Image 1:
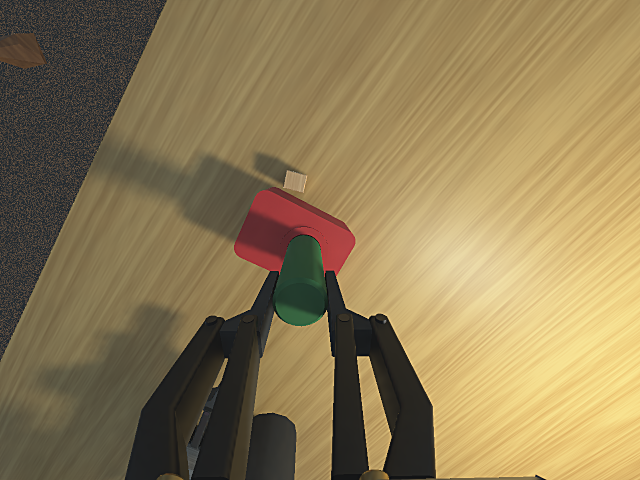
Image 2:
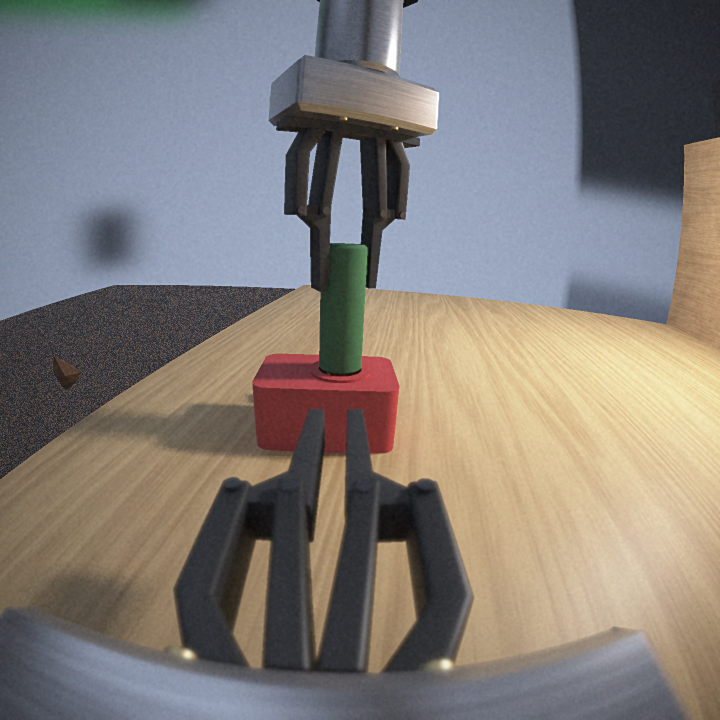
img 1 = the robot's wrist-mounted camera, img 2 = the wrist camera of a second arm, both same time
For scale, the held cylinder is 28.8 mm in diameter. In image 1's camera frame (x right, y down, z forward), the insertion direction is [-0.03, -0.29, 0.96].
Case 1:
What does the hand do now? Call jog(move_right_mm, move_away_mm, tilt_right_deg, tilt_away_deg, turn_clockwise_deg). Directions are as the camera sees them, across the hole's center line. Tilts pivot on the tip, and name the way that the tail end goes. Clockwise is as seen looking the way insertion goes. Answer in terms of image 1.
jog(0.0, 0.1, 0, 0, 0)
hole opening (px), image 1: (304, 250)
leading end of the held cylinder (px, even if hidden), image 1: (304, 250)
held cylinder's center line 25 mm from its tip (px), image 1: (303, 261)
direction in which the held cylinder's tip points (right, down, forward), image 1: [-0.03, -0.29, 0.96]
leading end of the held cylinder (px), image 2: (340, 368)
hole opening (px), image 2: (340, 368)
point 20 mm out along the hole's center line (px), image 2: (341, 340)
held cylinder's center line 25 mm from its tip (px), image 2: (341, 332)
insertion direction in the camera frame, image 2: [-0.05, 0.94, 0.33]
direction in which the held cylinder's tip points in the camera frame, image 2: [-0.05, 0.94, 0.33]
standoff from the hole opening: 0.2 mm
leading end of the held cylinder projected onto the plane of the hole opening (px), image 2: (340, 368)
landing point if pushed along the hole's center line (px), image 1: (304, 250)
